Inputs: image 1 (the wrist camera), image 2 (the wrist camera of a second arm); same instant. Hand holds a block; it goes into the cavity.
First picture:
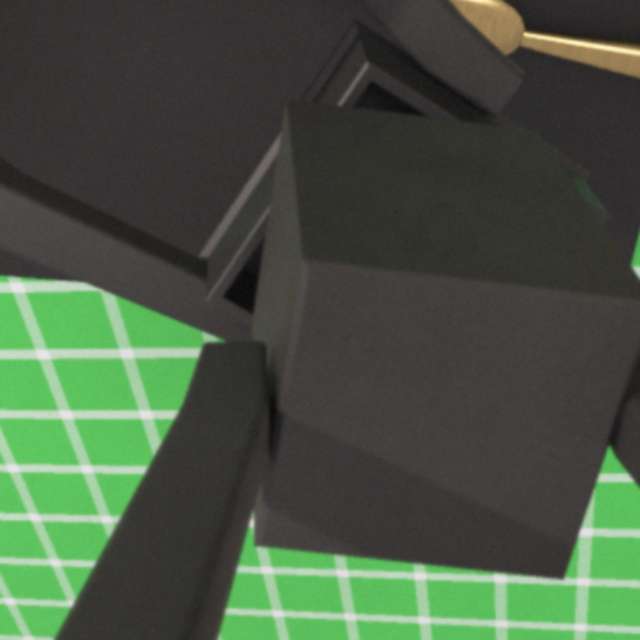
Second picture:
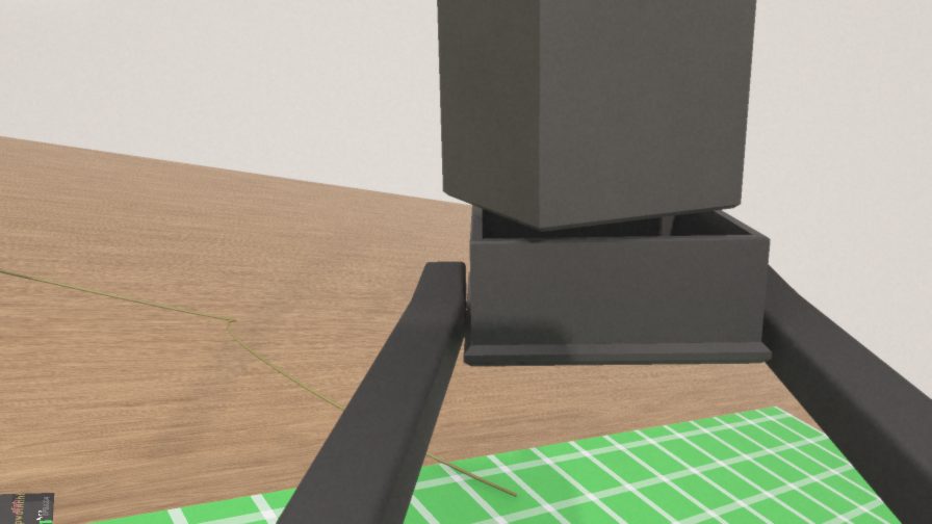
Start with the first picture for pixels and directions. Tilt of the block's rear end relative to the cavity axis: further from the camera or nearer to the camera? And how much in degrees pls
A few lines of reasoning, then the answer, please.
If it were straight, the block would be seen about 24° from end-on
It's seen about 24° from end-on
Its rear end leans 24 - 24 = 0°
=> 0°

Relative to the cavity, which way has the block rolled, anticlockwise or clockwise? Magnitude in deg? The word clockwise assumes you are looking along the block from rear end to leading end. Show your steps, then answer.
Across its leading end, its midline runs from (273, 215) to (500, 243)
Matched to the cavity, that would run from (290, 171) to (479, 284)
So it's rolled about 25° anticlockwise
=> Anticlockwise, 25°

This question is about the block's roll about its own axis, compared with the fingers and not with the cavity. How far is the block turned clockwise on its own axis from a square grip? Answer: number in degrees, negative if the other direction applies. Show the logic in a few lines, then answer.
Across its leading end, its midline runs from (273, 215) to (500, 243)
Square in the fingers, that would run from (272, 230) to (503, 228)
So it's rolled about 8° clockwise
=> 8

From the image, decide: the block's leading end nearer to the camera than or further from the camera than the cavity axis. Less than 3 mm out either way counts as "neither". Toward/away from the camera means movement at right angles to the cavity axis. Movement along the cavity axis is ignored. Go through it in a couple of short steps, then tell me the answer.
The first picture: leading end at (387, 229), cavity at (403, 259)
The second picture: leading end at (580, 201), cavity at (596, 211)
Let g be the gap along the axis, d the offset away from the first picture's camera, and s the offset to the right in the first picture
s ≈ -1.3 mm
In the first picture it looks -6.0 mm out along the axis: 0.43 g + 0.9 d + 0.01 s = -6.0
In the second picture it looks 1.9 mm out along the axis: 0.98 g + 0.16 d + 0.1 s = 1.9
Solving: g = 3.4 mm, d = -8.3 mm
=> Nearer
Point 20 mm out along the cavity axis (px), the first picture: (417, 309)
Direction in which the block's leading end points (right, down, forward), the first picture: [0.02, -0.47, 0.88]
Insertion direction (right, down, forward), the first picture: [0.02, -0.47, 0.88]
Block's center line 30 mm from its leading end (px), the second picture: (583, 47)
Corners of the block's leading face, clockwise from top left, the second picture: (448, 195), (608, 180), (733, 208), (541, 231)
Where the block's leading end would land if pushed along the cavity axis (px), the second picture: (580, 218)
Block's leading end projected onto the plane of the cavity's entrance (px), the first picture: (385, 221)
